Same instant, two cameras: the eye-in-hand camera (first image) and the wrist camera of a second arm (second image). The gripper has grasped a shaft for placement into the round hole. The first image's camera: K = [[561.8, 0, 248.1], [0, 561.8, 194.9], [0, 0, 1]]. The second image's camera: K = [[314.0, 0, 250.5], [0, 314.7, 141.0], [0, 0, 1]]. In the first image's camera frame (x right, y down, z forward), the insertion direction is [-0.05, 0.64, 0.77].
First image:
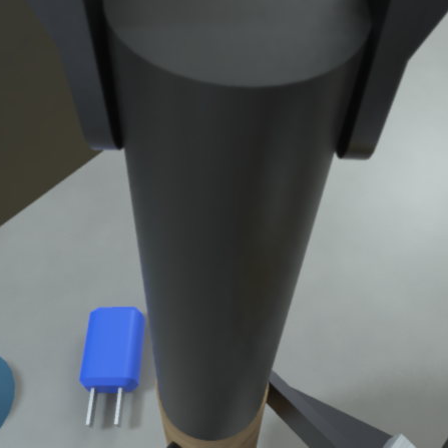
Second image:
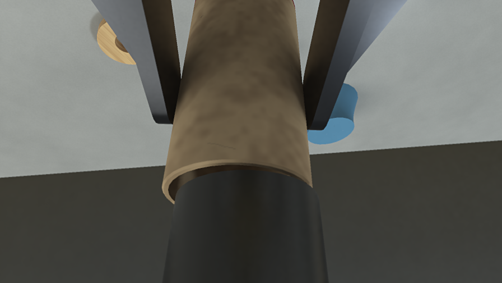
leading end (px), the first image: (212, 385)
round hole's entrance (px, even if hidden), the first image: (212, 378)
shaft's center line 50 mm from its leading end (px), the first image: (218, 303)
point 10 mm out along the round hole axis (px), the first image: (212, 364)
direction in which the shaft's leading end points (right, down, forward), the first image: [-0.08, 0.62, 0.78]
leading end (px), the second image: (247, 204)
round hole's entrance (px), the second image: (237, 196)
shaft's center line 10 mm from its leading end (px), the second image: (246, 252)
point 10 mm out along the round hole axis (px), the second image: (236, 242)
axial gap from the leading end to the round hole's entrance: 2.4 mm
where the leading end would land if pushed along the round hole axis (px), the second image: (247, 193)
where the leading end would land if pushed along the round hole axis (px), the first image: (212, 388)

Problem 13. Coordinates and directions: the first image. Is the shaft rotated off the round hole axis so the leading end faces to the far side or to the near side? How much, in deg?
far side, 1°

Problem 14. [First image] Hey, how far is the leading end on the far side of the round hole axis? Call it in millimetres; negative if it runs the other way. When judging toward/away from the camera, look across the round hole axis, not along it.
-2.8

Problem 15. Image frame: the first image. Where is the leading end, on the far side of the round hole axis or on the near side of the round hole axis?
near side

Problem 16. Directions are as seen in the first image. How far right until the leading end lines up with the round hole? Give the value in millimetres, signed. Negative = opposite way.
+0.1

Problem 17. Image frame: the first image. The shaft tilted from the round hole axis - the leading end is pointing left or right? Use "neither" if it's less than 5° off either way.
neither

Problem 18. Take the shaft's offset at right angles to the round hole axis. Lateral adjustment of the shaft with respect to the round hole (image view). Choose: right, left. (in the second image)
Left

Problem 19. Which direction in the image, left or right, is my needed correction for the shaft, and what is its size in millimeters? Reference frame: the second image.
Left, 2.1 mm
